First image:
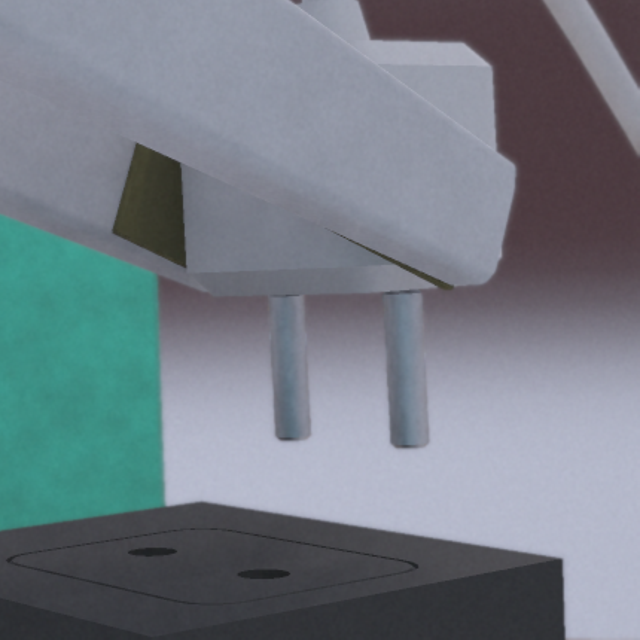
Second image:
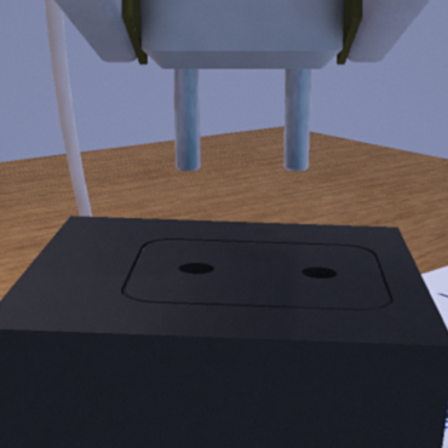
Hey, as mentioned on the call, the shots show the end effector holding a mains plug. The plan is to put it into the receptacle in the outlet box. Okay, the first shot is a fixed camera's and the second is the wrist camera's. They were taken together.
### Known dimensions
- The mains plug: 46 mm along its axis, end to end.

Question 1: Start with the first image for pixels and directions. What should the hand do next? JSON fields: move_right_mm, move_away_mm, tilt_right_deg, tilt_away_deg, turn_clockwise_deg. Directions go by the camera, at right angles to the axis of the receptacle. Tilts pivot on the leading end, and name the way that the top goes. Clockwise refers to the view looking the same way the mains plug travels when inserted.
{"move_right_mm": -16.5, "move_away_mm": -19.1, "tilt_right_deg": 1, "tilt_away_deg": -1, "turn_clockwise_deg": 2}
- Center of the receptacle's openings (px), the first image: [206, 562]
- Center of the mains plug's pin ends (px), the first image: [349, 443]
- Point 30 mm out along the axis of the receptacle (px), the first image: [196, 287]
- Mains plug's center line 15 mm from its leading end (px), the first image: [343, 315]
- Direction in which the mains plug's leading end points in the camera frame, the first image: [0.05, 1.00, 0.01]
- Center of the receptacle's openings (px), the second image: [257, 270]
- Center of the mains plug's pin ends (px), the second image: [242, 169]
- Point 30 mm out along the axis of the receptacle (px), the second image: [265, 68]
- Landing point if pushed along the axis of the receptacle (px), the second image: [240, 225]
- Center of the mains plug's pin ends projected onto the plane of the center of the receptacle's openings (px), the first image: [352, 530]
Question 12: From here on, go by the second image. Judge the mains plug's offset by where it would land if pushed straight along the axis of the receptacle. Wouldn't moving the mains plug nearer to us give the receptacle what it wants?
Yes
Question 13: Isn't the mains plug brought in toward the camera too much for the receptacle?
No
